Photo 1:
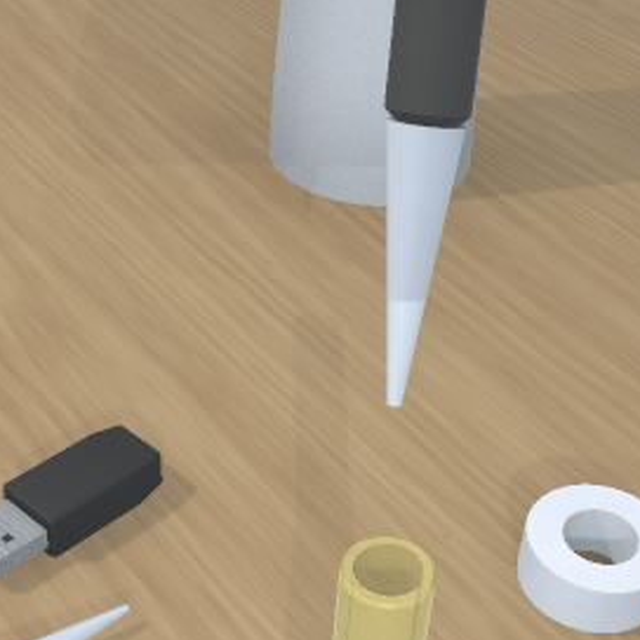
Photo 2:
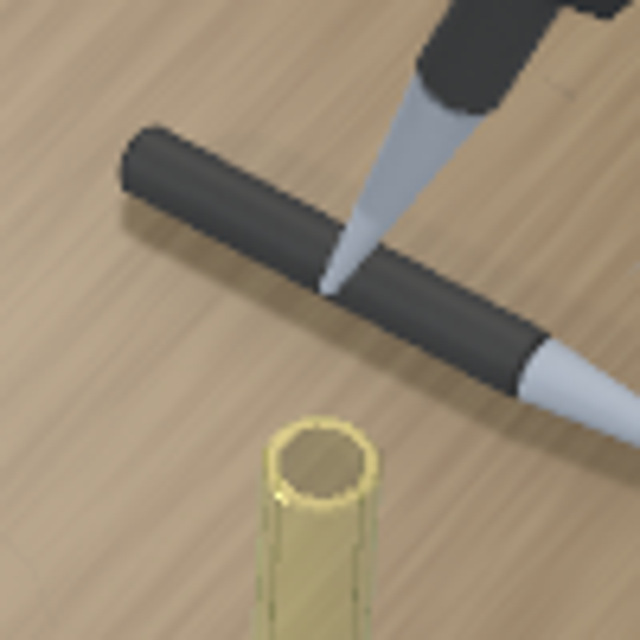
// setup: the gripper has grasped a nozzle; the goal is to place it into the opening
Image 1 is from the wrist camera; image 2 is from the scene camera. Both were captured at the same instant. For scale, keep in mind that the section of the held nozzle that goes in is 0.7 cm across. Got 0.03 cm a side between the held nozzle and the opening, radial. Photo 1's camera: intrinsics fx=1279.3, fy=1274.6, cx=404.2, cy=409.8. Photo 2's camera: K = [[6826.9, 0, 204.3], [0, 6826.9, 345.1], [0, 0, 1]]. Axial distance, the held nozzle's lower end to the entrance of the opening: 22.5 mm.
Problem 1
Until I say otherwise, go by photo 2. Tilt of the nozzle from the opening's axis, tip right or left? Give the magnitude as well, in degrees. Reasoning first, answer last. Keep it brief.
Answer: Tip at (328, 288)
30 mm back along its center line: (474, 55)
If it were straight, that would be at (341, 57)
The difference has a component of 133.6 px right
At about 12.59 px/mm, that's 133.6 / 12.59 = 10.6 mm
Its top leans asin(10.6 / 30) = 21° that way, so its tip points left
Final answer: 21 deg left
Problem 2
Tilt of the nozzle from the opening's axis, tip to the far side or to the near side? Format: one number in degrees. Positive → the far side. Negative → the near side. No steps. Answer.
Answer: -6
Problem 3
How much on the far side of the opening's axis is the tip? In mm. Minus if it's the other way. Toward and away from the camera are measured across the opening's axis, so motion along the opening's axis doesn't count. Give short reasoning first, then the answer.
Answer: Photo 2: tip at (328, 288), opening at (321, 462)
Photo 1: tip at (394, 404), opening at (388, 569)
Let g be the gap along the axis, d the offset away from photo 2's camera, and s the offset to the right in photo 2
s ≈ -0.3 mm
In photo 2 it looks 14.4 mm out along the axis: 0.59 g + 0.81 d = 14.4
In photo 1 it looks -1.5 mm across the axis (right is positive): -0.97 d + 0.22 s = -1.5
Solving: g = 22.4 mm, d = 1.5 mm
Final answer: 1.5
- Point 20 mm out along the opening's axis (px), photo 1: (406, 426)
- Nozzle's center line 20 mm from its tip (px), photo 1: (418, 193)
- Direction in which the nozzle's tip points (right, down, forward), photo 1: [-0.11, 0.94, 0.31]
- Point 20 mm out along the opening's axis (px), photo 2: (329, 320)
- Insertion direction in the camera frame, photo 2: [-0.02, 0.60, 0.80]
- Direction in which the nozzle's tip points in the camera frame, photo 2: [-0.38, 0.61, 0.70]
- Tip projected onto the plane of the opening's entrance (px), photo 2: (318, 448)
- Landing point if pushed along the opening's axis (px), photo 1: (374, 567)
